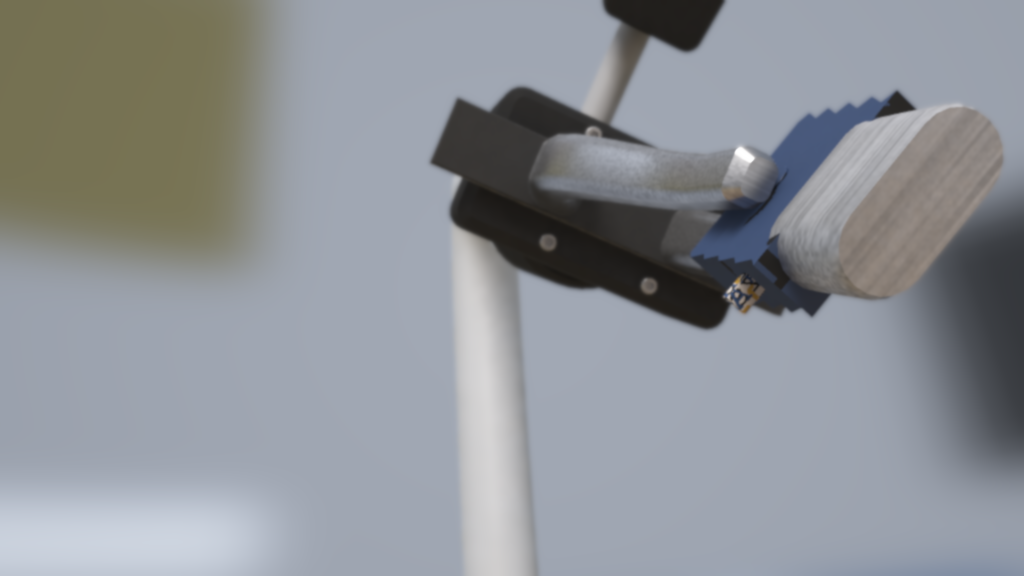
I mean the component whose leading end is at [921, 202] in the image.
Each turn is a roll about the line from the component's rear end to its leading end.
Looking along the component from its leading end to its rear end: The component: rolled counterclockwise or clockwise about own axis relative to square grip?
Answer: Clockwise

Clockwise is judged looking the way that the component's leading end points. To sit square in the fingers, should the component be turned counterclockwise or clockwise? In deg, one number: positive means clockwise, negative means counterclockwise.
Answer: 17

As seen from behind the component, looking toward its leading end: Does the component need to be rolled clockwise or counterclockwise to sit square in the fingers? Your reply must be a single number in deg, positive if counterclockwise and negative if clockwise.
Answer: -17

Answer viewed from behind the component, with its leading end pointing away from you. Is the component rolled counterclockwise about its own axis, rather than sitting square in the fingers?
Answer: Yes
